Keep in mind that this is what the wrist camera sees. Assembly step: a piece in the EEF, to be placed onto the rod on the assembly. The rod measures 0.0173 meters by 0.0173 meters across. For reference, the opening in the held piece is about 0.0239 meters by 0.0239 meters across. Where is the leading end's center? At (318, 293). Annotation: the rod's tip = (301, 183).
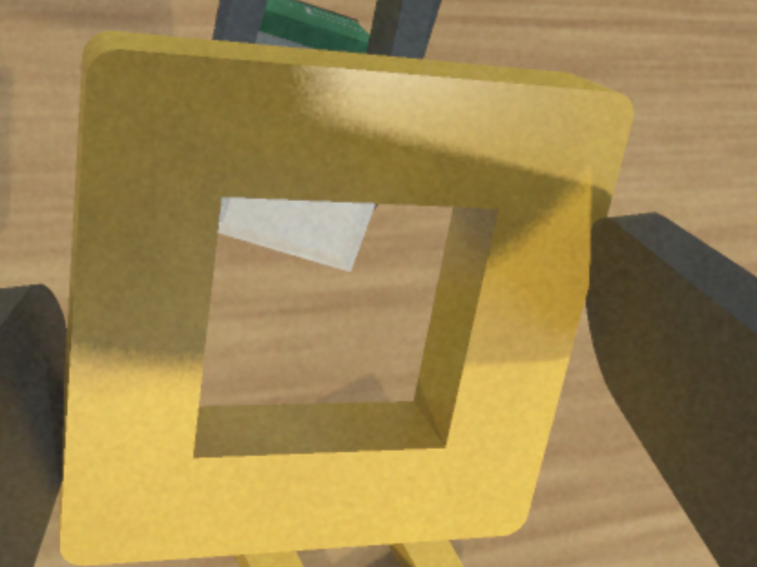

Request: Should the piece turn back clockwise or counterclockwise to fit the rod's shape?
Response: clockwise
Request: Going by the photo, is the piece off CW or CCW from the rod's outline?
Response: It's off 11° CCW.
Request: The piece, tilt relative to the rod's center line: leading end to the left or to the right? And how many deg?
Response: 13 deg left
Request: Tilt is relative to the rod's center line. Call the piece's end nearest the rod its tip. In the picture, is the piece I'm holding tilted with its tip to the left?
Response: Yes
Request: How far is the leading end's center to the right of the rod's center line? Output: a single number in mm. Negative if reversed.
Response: 0.2
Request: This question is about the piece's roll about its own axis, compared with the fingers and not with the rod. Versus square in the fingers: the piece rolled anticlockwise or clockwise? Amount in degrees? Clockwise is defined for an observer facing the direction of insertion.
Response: 15 deg clockwise
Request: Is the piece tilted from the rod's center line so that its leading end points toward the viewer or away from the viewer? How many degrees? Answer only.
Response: 6 deg toward
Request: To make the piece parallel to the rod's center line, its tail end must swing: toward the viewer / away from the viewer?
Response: toward
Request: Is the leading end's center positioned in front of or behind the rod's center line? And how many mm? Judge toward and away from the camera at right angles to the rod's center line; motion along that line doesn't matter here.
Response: 7.0 mm behind
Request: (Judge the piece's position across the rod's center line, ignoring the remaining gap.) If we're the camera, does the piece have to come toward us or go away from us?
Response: toward us
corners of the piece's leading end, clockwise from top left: (83, 27), (586, 73), (486, 484), (57, 506)
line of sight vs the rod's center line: 16 deg
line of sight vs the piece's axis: 31 deg
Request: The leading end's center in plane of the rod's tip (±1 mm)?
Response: no
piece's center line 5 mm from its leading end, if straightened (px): (321, 315)
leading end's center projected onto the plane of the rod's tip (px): (311, 245)
